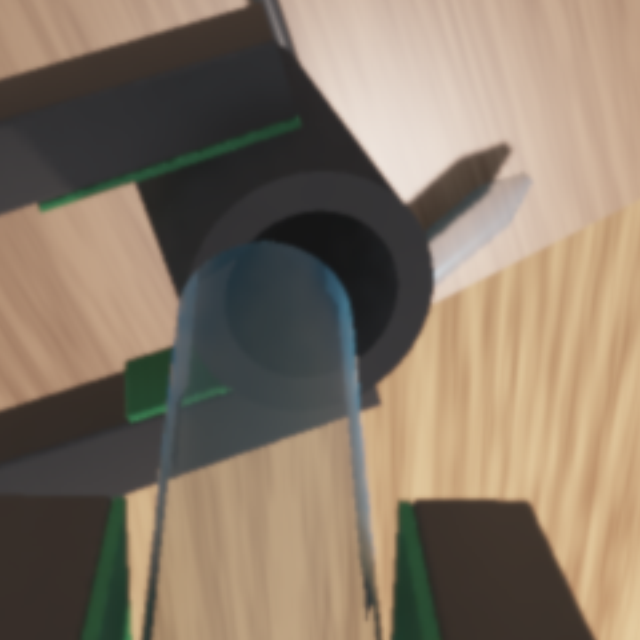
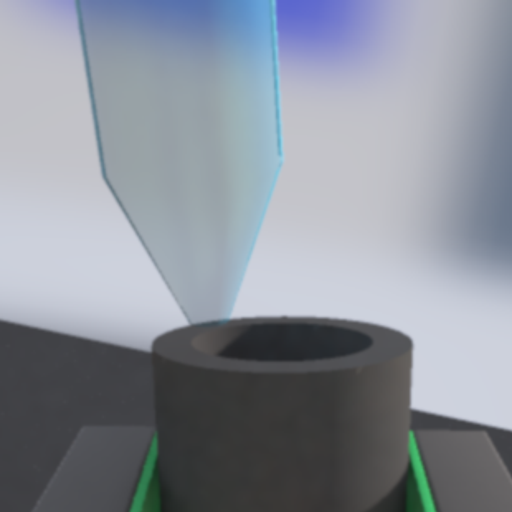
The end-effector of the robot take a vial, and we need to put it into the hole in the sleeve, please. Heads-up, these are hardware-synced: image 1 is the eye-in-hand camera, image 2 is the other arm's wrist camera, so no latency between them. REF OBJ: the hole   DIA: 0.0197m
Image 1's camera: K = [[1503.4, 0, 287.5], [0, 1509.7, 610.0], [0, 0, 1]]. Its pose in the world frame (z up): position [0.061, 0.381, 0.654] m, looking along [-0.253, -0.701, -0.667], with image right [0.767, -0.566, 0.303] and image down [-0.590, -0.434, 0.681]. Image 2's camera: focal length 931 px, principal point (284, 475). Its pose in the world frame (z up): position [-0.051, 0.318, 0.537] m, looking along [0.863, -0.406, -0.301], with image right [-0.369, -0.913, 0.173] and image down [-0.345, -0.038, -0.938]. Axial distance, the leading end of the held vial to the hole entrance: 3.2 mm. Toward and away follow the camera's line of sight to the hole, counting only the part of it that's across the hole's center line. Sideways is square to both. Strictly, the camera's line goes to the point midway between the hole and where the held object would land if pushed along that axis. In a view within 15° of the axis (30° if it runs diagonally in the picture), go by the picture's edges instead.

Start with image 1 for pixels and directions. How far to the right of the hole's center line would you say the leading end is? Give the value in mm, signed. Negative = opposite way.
-2.8
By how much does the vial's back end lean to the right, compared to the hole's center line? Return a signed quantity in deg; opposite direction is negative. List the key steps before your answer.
Leading end at (264, 260)
50 mm back along its center line: (262, 520)
If it were straight, that would be at (389, 508)
The difference has a component of 116.9 px to the left
At about 12.57 px/mm, that's 116.9 / 12.57 = 9.3 mm
Its back end leans asin(9.3 / 50) = 11° that way, so its leading end points to the right
=> -11
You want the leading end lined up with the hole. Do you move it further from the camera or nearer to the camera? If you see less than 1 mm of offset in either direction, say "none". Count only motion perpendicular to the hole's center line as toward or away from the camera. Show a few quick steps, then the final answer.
Image 1: leading end at (264, 260), hole at (312, 296)
Image 2: leading end at (208, 318), hole at (282, 340)
Let g be the gap along the axis, d the offset away from image 1's camera, and s the offset to the right in image 1
s ≈ -2.8 mm
In image 1 it looks -5.8 mm out along the axis: 0.46 g + 0.89 d + 0.02 s = -5.8
In image 2 it looks 2.3 mm out along the axis: 0.98 g + 0.03 d + 0.21 s = 2.3
Solving: g = 3.2 mm, d = -8.1 mm
=> further
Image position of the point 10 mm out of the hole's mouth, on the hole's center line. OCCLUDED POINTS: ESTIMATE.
(333, 336)
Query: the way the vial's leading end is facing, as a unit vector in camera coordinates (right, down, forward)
[-0.01, -0.60, 0.80]
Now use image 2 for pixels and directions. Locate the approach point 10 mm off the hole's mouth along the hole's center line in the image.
(281, 246)
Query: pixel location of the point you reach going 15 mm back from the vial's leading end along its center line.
(193, 171)
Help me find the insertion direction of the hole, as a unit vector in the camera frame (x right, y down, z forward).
[0.01, 0.94, 0.35]
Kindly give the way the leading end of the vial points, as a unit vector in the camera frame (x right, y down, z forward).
[0.06, 0.85, 0.53]
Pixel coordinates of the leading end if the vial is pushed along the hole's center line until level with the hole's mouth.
(209, 349)
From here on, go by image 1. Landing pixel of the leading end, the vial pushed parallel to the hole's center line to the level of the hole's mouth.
(258, 249)
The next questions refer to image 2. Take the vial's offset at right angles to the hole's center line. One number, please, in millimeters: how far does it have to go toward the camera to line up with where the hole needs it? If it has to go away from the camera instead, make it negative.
-3.6 mm
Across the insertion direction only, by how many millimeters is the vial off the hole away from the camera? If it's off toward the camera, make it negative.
-3.6 mm
